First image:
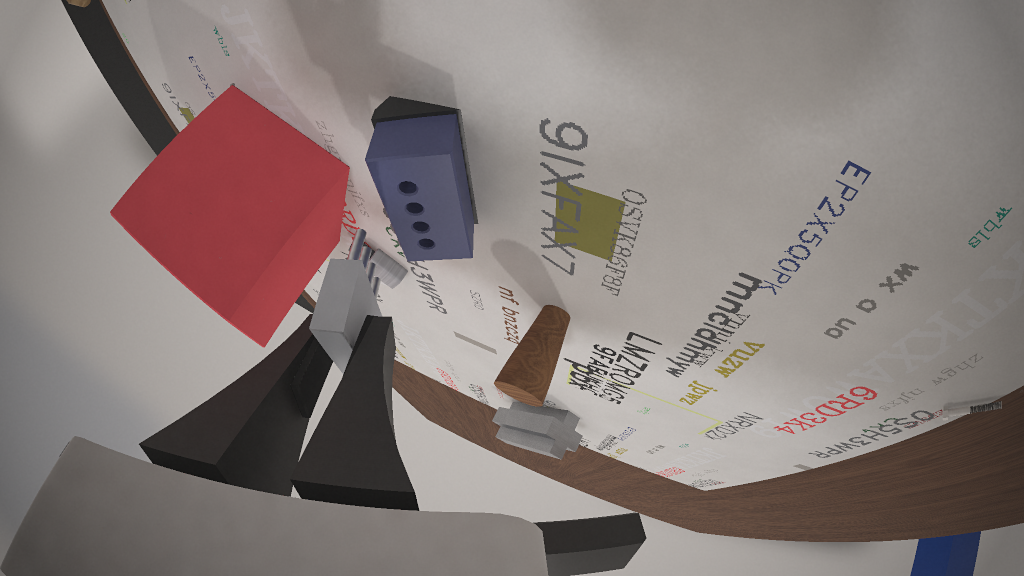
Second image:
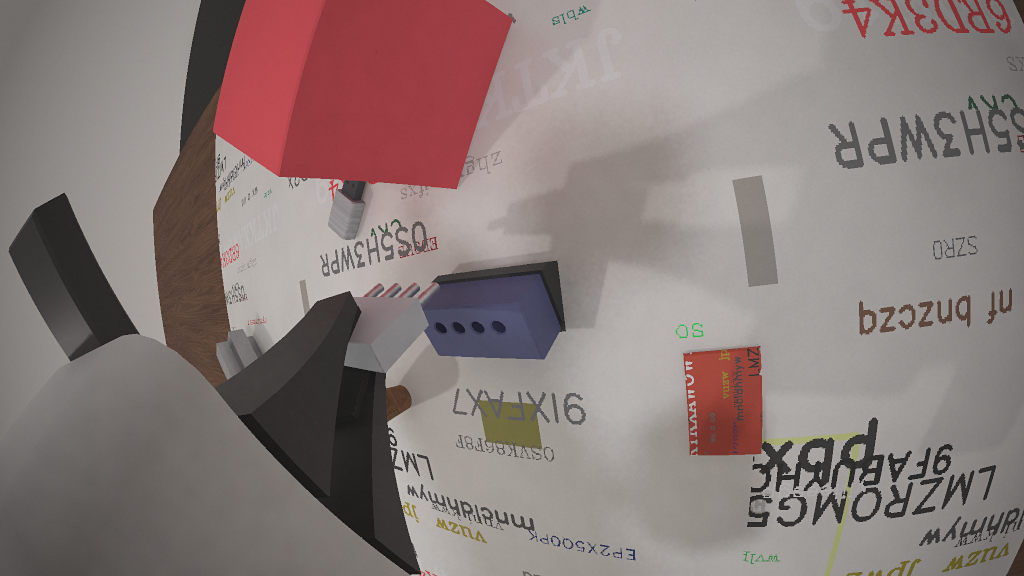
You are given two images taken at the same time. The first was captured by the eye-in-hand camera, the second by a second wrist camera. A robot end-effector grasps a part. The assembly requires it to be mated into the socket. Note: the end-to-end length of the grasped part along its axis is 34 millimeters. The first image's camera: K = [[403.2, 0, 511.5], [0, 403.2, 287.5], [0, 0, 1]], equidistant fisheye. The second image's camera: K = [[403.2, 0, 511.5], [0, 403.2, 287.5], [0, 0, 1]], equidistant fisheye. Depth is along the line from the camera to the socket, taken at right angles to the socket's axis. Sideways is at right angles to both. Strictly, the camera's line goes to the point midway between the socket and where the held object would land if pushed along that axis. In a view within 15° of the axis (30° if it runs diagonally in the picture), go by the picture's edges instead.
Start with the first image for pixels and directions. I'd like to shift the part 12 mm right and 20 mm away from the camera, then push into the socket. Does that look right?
No. That move goes the wrong way. Tilt the part's back end 4 deg right and 2 deg away from the camera, pivoting on its leading end. Turn it 7 deg counterclockwise, as seen from its back end. Shift the part 12 mm right and 20 mm toward the camera. Then push it straight in.
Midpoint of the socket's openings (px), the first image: (417, 218)
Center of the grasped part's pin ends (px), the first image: (369, 257)
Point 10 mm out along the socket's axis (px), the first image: (413, 248)
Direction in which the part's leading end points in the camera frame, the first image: [0.02, -0.84, 0.55]
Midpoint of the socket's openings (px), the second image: (467, 328)
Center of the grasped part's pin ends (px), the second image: (406, 287)
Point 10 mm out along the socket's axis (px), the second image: (451, 349)
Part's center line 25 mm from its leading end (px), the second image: (356, 333)
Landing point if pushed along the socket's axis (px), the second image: (410, 283)
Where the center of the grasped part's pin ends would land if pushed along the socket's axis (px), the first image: (370, 251)
